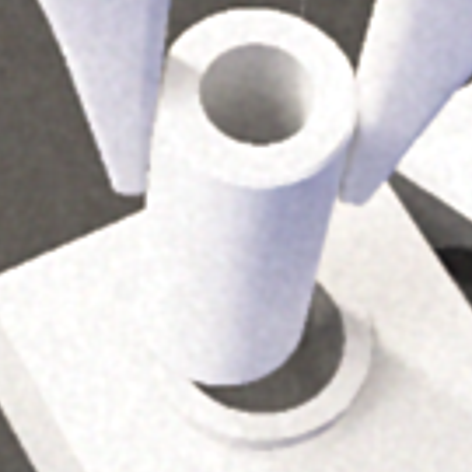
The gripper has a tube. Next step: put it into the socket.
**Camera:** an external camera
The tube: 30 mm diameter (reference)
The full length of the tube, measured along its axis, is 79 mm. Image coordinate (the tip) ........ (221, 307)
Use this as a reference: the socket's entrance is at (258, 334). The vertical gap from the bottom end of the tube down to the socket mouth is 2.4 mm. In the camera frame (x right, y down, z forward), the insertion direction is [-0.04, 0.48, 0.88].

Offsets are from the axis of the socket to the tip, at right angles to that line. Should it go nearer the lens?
Yes

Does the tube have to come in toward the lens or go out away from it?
in

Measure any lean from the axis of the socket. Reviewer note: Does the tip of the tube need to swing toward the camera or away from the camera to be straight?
The tip needs to swing 3° toward the camera.

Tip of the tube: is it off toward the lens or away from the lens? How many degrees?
Away from the lens, 3°
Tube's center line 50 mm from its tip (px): (243, 180)
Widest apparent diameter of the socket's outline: 176 px
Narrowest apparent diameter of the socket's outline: 156 px
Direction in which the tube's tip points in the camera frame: [-0.01, 0.43, 0.90]
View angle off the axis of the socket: 27°
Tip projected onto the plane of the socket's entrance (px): (220, 313)
